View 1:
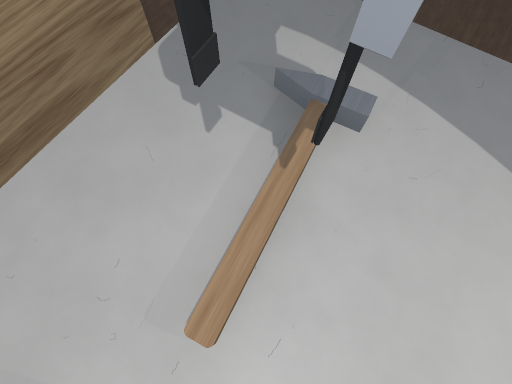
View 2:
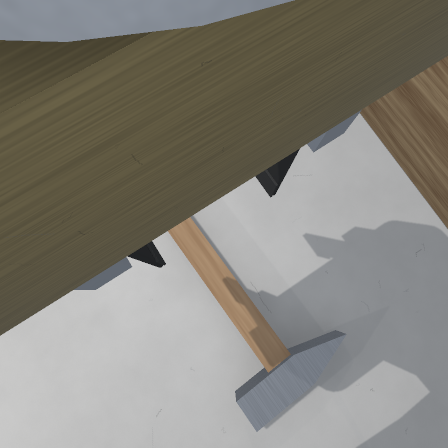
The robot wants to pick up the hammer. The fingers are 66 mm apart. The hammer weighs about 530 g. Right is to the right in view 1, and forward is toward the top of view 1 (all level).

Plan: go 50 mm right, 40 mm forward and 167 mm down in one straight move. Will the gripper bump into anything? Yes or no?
Yes
